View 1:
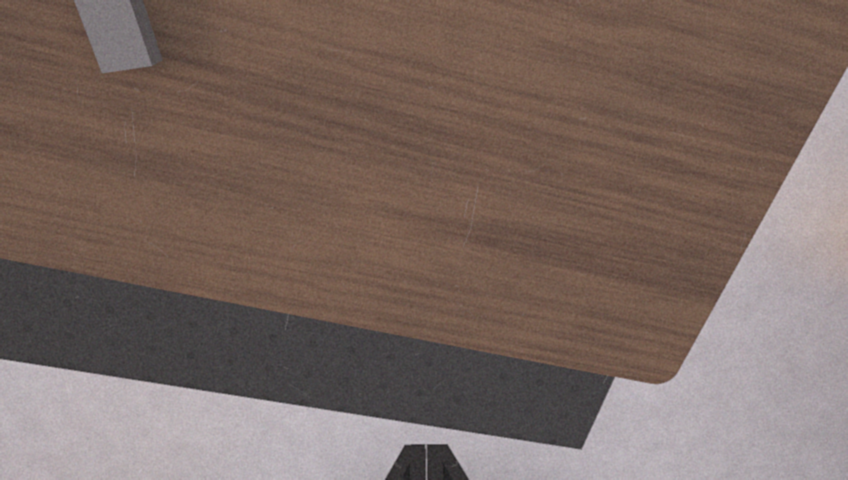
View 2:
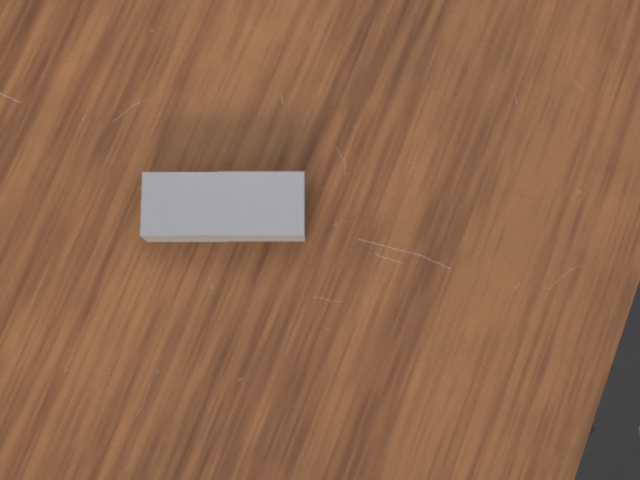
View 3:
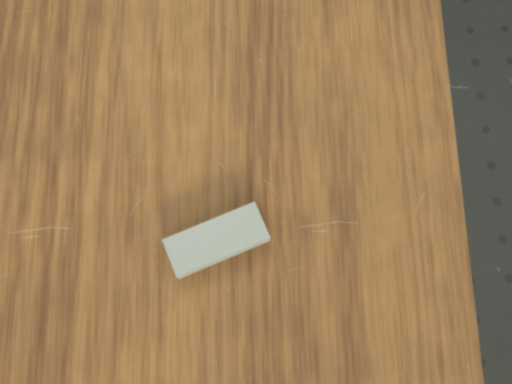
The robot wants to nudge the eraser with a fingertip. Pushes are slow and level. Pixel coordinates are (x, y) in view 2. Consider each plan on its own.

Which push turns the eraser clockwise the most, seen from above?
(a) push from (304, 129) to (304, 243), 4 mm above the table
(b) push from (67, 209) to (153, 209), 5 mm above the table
(a)
